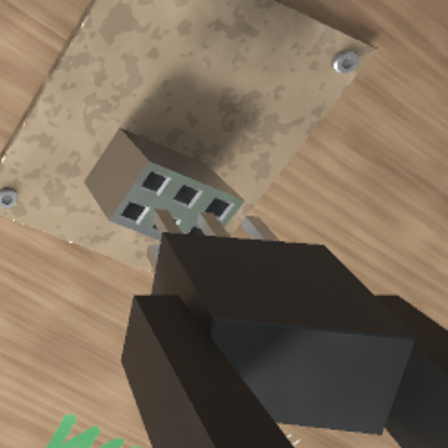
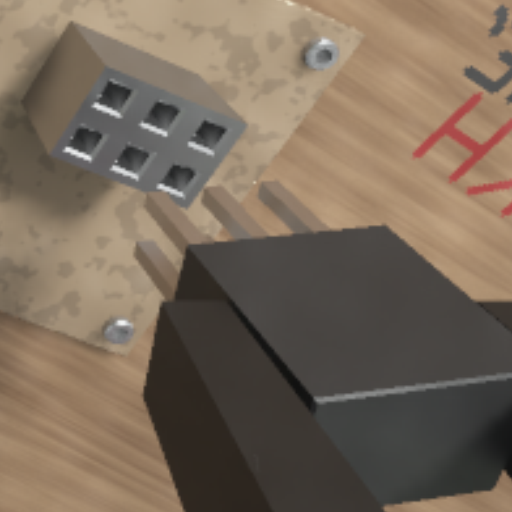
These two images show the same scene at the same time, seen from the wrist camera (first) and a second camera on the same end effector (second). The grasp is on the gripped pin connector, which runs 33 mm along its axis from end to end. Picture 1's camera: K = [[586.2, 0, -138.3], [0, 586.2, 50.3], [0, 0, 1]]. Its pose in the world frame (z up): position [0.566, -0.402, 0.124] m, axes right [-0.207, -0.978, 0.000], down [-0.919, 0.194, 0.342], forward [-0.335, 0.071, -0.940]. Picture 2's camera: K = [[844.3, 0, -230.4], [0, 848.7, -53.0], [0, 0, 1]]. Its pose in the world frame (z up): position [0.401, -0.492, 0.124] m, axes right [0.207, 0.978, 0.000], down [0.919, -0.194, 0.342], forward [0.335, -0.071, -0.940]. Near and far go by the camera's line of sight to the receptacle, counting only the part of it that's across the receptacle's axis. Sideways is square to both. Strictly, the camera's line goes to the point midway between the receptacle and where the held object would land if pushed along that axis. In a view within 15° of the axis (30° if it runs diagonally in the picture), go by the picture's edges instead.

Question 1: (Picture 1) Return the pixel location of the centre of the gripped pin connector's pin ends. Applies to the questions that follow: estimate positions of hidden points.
x=201, y=236

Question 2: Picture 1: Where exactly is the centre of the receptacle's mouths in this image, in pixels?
x=176, y=210

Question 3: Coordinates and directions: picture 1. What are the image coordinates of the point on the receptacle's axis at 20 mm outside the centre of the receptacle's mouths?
x=231, y=276

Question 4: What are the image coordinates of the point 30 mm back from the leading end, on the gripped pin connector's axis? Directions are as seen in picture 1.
x=287, y=361

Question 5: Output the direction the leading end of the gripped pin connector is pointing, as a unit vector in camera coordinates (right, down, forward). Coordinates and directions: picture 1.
[0.14, -0.29, 0.95]

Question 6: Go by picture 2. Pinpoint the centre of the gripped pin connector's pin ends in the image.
x=204, y=218

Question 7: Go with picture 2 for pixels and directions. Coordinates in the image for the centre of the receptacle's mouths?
x=148, y=140

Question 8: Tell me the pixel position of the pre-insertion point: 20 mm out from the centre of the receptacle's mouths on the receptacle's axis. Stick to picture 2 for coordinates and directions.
x=216, y=230

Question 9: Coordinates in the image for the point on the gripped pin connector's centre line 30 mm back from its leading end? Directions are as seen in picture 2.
x=386, y=421

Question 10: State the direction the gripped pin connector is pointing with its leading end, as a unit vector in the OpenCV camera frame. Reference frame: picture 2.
[-0.14, -0.38, 0.91]

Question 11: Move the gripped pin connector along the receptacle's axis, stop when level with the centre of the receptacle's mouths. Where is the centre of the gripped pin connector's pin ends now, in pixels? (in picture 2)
x=161, y=160

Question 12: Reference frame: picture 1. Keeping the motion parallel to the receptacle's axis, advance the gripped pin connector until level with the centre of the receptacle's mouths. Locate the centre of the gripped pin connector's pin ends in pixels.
x=167, y=196

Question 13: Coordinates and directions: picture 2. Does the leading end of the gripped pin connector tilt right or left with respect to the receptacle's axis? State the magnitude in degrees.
Left, 4 degrees

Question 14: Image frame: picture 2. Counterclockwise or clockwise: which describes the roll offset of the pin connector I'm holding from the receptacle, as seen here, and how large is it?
Counterclockwise, 24°.

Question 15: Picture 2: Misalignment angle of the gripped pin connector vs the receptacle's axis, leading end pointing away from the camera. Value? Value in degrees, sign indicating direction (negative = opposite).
-7

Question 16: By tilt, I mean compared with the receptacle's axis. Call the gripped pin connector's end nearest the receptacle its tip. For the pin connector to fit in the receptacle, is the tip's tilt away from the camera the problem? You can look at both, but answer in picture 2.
No

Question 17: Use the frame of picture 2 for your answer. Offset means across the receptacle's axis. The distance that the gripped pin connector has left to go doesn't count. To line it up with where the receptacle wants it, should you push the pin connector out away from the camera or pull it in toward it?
Pull in

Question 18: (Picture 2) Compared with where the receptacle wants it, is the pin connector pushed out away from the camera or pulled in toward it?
Pushed out

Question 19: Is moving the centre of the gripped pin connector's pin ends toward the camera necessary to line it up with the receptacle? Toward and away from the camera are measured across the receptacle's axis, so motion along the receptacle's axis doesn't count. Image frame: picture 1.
No

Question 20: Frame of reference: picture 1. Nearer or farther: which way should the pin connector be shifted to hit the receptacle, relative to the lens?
Farther
